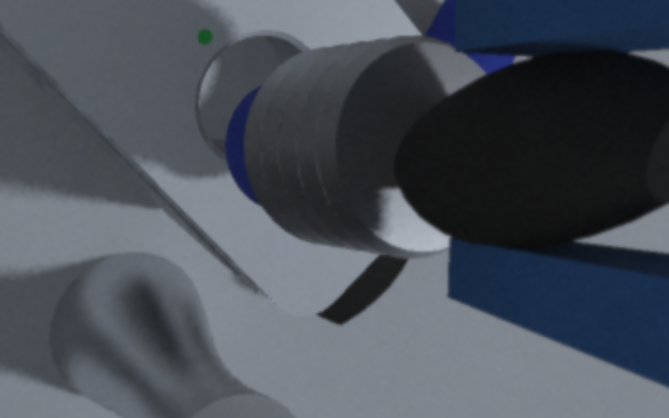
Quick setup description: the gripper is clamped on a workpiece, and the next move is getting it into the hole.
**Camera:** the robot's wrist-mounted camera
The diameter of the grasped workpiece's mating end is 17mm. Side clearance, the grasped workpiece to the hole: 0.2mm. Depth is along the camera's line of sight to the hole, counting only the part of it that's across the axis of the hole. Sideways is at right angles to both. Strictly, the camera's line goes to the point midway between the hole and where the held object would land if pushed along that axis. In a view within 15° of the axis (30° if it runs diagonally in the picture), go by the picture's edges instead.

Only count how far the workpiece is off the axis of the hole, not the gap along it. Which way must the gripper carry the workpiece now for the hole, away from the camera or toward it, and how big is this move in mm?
Toward the camera, 2.2 mm.
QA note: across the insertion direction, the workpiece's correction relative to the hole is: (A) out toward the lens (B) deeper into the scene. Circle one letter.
A
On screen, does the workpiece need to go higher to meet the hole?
Yes
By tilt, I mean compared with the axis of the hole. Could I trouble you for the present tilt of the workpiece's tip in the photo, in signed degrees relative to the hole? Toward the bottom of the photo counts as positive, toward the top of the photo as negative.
+14°
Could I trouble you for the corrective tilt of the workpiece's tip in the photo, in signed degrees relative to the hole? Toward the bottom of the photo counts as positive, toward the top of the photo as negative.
-14°
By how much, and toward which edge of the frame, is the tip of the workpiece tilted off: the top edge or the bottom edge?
14° toward the bottom edge
